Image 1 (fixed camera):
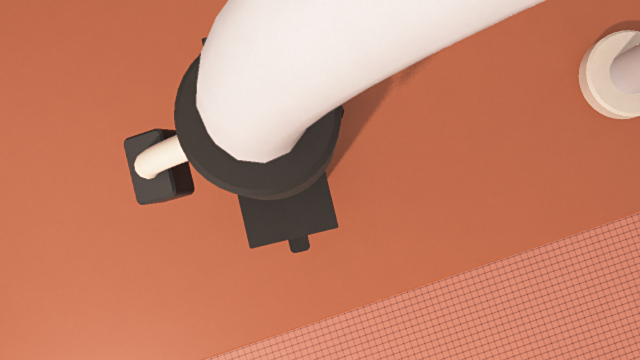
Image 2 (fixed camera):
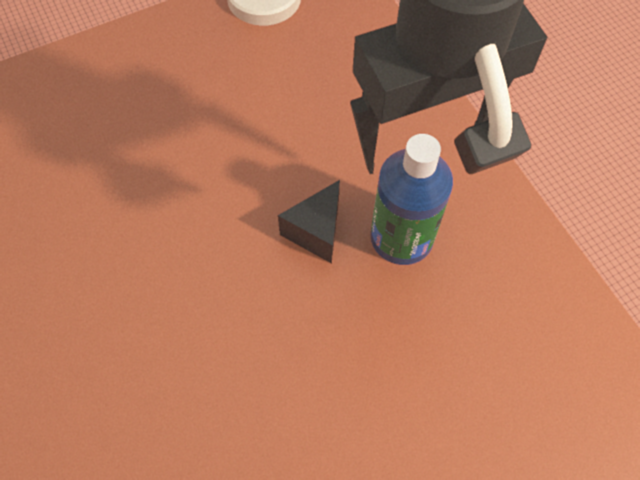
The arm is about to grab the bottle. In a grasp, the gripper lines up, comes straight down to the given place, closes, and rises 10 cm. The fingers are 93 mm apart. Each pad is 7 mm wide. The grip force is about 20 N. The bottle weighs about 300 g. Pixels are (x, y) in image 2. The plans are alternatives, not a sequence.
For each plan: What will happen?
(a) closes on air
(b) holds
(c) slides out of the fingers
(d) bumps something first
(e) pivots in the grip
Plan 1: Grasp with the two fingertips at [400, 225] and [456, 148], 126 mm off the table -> c
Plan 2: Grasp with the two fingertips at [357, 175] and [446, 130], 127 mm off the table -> c
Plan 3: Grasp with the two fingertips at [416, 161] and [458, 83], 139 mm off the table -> d
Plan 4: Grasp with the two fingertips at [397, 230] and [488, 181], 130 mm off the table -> a
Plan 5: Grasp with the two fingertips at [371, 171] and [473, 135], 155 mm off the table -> b
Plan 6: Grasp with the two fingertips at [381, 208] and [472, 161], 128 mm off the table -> c
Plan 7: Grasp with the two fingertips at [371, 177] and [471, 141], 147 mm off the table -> b
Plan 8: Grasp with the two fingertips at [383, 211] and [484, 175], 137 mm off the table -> a
